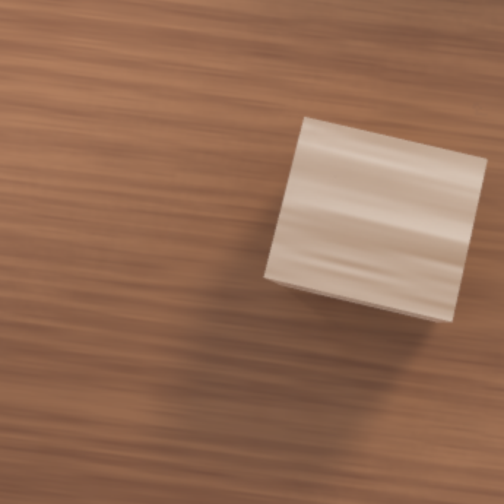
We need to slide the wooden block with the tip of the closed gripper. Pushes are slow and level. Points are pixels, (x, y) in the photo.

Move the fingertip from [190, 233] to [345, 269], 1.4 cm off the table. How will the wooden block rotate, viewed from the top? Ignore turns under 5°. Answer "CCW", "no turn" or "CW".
CCW
